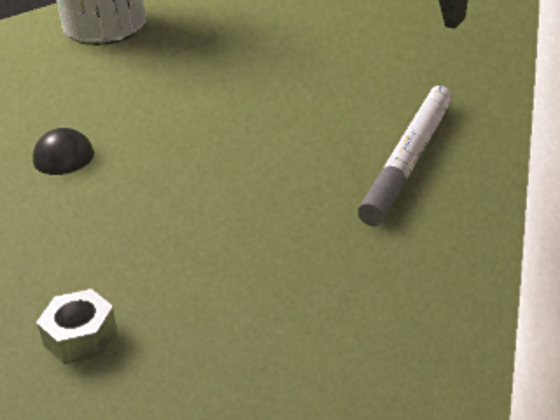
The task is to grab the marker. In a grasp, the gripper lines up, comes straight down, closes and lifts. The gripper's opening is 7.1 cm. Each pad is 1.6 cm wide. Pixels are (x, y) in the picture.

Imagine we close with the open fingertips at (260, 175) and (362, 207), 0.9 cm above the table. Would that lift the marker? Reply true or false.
false
